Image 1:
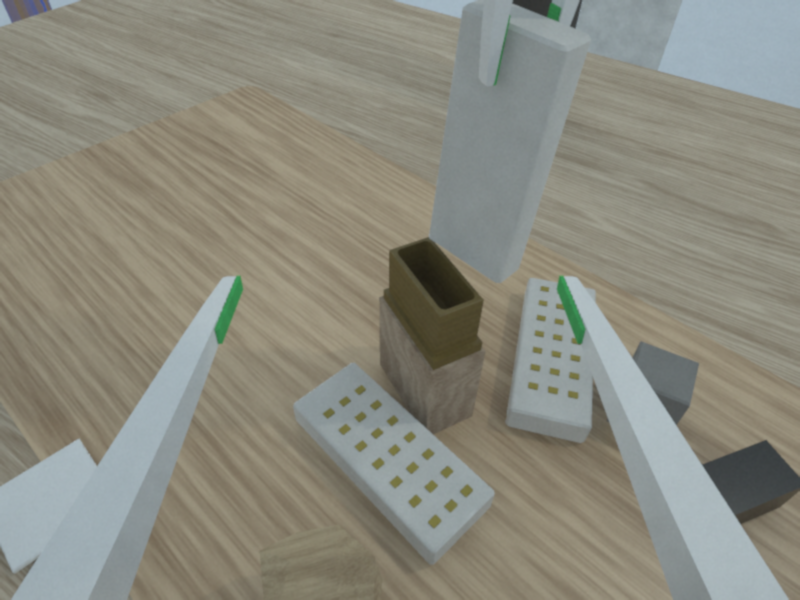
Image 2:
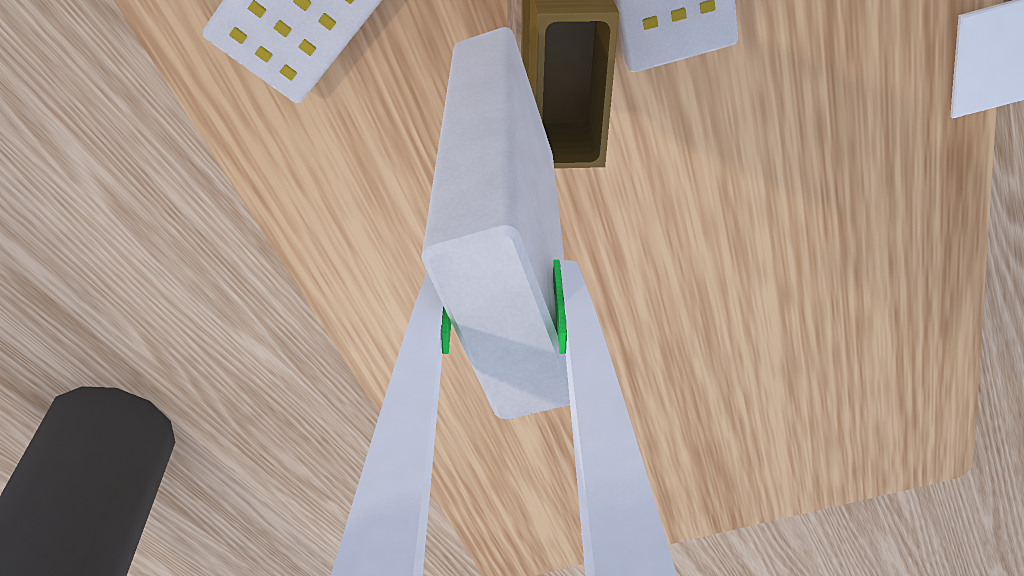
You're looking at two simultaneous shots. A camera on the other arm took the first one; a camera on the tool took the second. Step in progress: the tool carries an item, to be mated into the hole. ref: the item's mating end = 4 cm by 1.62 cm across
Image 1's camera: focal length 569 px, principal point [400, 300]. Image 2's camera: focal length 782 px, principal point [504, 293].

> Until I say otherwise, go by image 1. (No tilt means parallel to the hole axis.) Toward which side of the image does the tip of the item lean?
Left
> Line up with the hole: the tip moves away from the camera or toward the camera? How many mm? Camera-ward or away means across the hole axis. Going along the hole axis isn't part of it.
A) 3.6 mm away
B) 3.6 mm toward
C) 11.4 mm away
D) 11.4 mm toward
D
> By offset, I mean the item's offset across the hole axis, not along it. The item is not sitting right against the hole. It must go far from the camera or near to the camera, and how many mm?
Near to the camera, by 11.4 mm.
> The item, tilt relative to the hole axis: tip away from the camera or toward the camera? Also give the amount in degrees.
0°
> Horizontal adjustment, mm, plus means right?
-15.2 mm
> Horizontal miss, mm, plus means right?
15.2 mm
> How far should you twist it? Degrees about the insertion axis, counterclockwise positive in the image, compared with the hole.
-18
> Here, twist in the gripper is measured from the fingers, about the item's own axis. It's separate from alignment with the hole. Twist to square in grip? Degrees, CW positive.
+18°
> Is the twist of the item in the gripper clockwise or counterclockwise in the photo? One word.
counterclockwise
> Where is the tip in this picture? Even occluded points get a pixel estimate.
[472, 253]
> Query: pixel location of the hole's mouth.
[434, 273]
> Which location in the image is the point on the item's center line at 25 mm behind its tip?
[483, 207]
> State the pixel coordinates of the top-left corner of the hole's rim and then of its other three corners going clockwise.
[395, 250], [428, 239], [477, 297], [441, 311]
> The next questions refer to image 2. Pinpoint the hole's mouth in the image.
[574, 96]
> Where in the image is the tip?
[505, 104]
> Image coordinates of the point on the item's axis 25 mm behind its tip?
[505, 144]
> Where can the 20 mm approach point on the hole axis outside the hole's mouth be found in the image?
[583, 129]
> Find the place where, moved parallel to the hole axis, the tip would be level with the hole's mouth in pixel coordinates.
[504, 98]
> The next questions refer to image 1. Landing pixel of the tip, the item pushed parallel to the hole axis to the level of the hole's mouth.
[471, 259]
